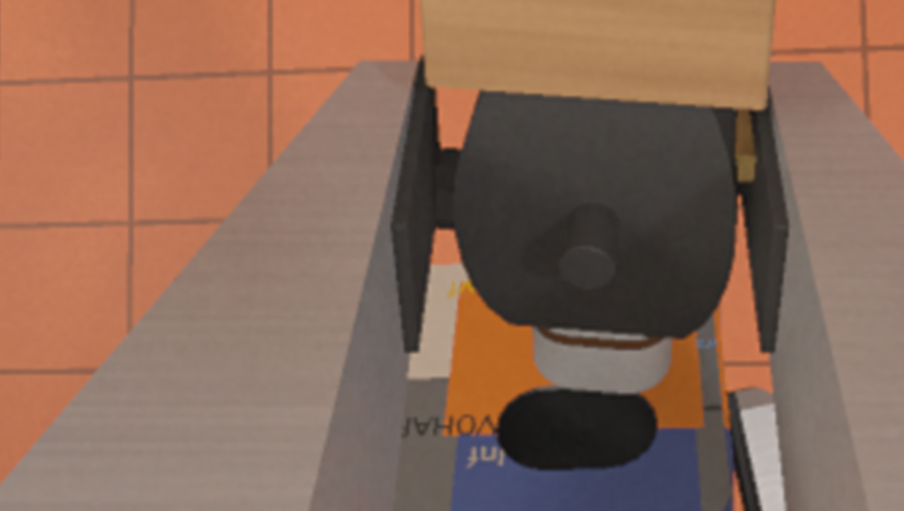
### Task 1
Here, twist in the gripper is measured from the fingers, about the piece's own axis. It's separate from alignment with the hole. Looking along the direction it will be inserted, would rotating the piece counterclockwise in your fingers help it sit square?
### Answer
Yes
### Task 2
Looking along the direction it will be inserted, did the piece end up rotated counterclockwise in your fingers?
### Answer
No
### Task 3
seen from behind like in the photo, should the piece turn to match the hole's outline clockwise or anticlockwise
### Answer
anticlockwise
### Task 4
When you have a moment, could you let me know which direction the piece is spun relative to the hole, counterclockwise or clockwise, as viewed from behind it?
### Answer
Clockwise
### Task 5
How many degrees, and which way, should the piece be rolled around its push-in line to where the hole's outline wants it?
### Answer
6° counterclockwise.
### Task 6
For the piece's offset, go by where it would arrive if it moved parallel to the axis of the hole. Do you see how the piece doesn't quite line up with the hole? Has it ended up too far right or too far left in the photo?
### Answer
It's ended up too far right.
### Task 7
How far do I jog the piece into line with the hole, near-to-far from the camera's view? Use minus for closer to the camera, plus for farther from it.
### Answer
-4 mm
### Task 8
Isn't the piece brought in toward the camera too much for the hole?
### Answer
No
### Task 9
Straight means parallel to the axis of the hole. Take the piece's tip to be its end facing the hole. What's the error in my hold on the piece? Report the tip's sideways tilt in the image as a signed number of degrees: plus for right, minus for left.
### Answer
-3°
